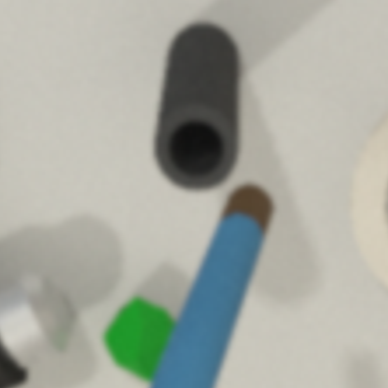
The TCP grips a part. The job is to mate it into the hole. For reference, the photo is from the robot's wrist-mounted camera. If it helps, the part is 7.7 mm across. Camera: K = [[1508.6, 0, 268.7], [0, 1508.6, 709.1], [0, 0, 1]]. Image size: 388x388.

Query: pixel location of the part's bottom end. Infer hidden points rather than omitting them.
[250, 206]

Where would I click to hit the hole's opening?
[196, 148]

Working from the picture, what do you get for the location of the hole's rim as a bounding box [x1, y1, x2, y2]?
[168, 120, 223, 176]

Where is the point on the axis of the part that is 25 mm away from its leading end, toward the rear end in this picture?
[229, 263]

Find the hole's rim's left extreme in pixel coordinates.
[168, 147]

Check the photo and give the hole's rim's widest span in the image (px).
57

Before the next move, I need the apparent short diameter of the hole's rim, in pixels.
55

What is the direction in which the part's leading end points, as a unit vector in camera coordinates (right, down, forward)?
[0.12, -0.60, 0.79]

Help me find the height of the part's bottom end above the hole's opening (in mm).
21.3

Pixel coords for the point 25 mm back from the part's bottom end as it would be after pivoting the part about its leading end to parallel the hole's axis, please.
[251, 266]

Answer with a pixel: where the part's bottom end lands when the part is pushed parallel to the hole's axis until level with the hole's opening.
[250, 162]

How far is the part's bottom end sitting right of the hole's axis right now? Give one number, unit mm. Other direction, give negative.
9.4

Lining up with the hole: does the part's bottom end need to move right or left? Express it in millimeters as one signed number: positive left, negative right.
9.4

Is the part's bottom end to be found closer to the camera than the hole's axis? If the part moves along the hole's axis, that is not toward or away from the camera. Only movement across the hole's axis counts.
no

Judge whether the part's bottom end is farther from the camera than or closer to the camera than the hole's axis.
farther

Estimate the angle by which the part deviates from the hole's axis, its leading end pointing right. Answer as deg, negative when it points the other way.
7

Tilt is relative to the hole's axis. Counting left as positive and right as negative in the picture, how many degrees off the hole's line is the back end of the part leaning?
7°

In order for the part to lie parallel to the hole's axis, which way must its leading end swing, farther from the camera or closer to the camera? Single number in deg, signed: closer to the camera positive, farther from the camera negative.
0
